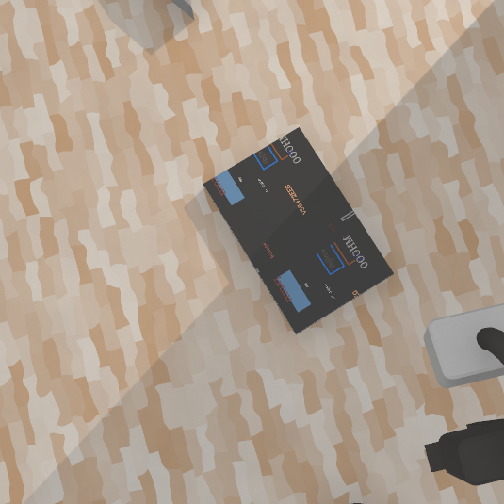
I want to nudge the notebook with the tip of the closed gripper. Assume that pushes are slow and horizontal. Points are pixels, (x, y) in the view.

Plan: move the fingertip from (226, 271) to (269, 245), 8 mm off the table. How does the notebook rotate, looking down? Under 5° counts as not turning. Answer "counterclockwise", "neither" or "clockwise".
neither

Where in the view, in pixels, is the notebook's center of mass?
(297, 229)
